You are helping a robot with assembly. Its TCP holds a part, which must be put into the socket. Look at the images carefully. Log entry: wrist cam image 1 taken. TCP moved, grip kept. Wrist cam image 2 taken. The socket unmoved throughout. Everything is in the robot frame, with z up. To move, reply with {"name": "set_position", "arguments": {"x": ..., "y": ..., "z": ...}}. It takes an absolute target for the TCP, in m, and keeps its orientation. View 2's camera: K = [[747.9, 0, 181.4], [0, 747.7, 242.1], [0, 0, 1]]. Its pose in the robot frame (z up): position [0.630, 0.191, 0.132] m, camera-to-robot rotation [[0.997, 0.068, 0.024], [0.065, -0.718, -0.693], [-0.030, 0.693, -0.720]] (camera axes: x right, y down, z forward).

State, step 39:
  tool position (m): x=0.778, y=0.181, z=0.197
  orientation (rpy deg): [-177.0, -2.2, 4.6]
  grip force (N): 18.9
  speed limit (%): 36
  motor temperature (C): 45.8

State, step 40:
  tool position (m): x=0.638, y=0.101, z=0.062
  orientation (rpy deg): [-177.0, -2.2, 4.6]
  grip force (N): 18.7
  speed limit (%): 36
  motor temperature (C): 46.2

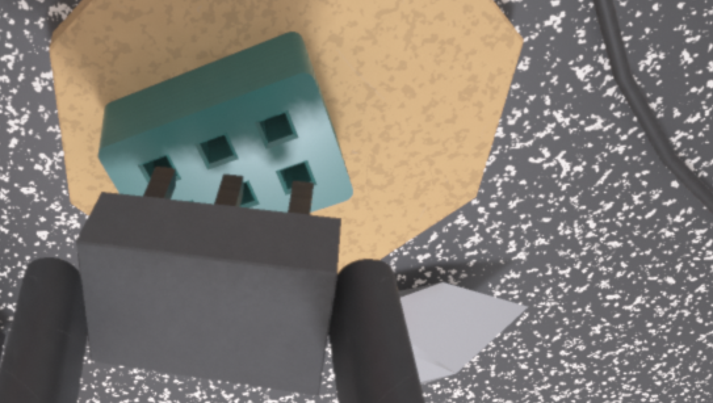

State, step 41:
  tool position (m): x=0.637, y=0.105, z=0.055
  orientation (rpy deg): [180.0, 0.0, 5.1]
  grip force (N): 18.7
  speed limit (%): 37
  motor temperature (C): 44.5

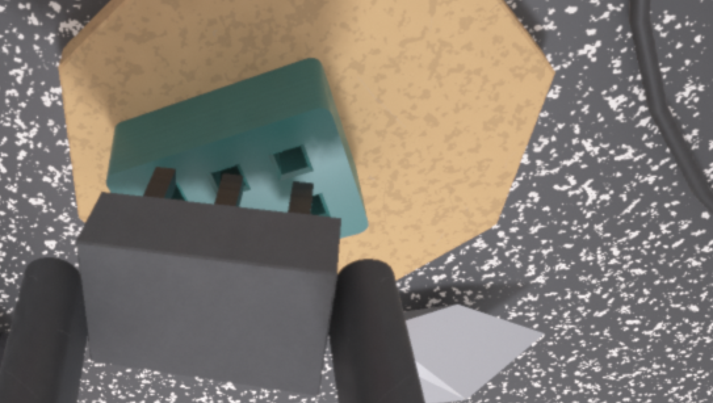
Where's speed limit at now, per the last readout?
37%
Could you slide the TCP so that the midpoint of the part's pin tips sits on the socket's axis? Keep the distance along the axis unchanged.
{"name": "set_position", "arguments": {"x": 0.639, "y": 0.101, "z": 0.055}}
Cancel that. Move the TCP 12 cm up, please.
{"name": "set_position", "arguments": {"x": 0.637, "y": 0.105, "z": 0.175}}
